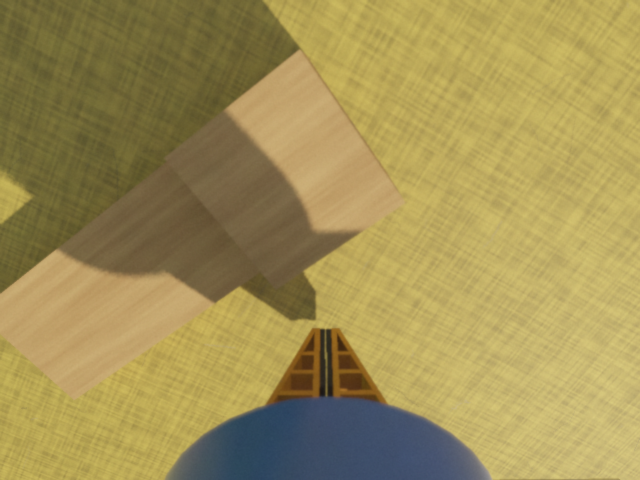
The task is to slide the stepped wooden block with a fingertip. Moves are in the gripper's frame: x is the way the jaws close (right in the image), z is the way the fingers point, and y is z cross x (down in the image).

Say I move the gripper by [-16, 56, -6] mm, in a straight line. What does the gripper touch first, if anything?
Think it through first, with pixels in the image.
Path of the gripper's tip: [325, 342] to [285, 477]
Height above the table: 10 mm to 16 mm
Nothing is in the way.
Answer: Nothing
